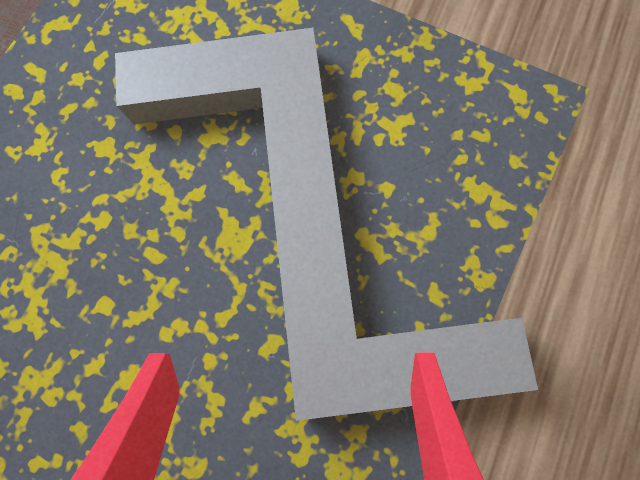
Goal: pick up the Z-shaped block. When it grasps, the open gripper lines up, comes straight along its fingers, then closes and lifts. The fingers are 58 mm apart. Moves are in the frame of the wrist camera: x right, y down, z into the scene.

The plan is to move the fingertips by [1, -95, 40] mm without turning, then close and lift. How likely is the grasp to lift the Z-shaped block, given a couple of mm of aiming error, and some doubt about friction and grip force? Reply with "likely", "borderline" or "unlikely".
unlikely

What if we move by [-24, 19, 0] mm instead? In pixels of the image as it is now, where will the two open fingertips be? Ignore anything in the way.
[75, 447] and [311, 449]

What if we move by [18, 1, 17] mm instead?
[259, 355] and [466, 355]
